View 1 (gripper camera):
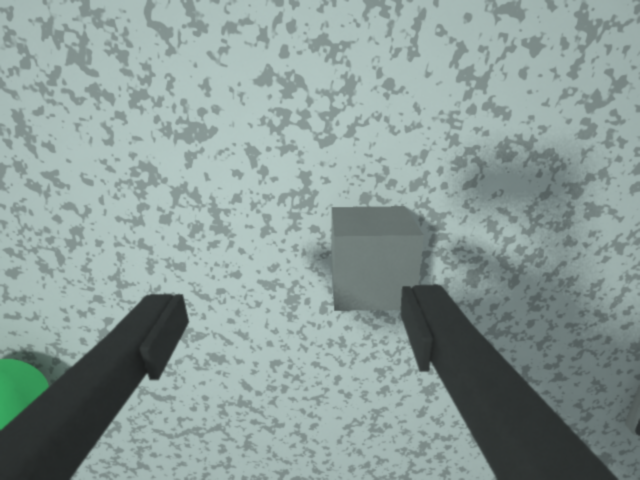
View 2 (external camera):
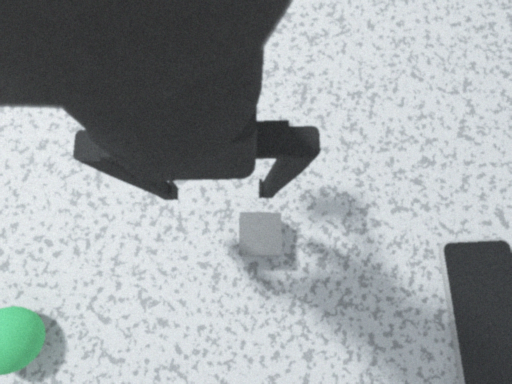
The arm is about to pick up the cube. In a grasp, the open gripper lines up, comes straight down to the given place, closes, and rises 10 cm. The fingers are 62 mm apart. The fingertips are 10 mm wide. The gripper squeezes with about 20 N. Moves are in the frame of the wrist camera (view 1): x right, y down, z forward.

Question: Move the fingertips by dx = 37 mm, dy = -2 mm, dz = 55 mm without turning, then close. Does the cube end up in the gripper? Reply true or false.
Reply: false

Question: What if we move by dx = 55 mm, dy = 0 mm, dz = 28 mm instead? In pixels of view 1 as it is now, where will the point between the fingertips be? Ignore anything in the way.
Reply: (448, 290)

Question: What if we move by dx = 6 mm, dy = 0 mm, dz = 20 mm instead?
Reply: (314, 294)

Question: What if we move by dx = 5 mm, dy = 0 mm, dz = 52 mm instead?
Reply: (313, 283)
